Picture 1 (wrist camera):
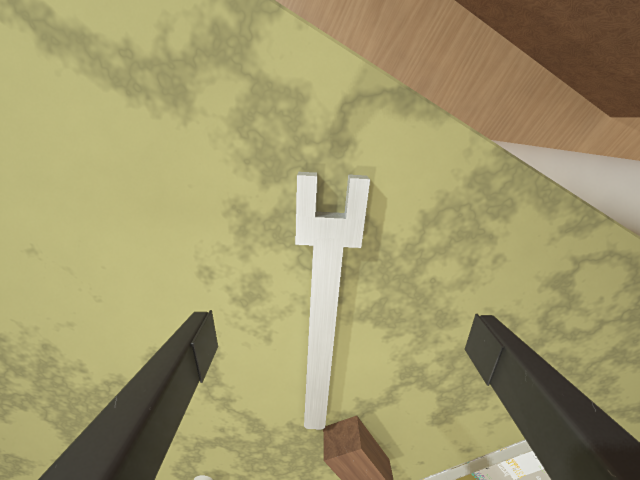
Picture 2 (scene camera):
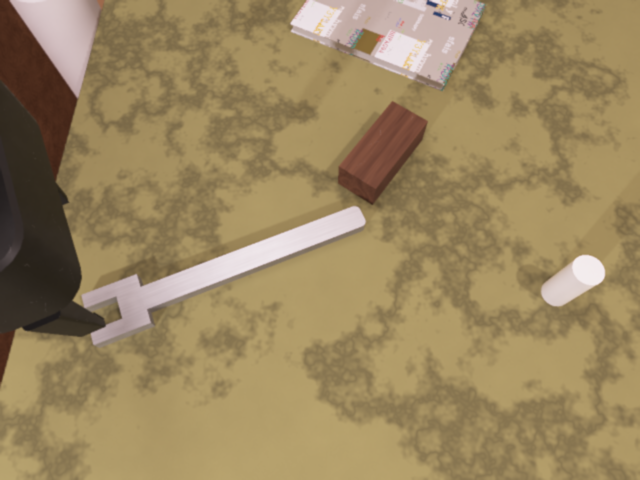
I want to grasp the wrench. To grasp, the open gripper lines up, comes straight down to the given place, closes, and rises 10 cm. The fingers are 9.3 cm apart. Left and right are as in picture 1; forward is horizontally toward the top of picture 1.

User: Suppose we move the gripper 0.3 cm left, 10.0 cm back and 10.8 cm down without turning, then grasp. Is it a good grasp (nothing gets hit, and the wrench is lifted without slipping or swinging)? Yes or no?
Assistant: Yes

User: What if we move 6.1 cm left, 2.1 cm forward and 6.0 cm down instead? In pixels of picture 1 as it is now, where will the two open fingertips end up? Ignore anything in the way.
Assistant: (131, 218) and (307, 220)

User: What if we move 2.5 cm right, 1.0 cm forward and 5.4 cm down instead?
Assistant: (294, 242) and (469, 245)

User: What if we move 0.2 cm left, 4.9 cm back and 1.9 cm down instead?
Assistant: (240, 378) and (426, 380)

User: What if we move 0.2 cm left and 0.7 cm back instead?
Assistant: (212, 342) and (459, 345)

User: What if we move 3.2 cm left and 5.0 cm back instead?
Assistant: (159, 417) and (371, 419)

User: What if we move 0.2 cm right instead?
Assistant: (221, 328) and (475, 331)

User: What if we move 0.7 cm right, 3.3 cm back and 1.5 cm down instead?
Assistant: (252, 361) and (452, 363)
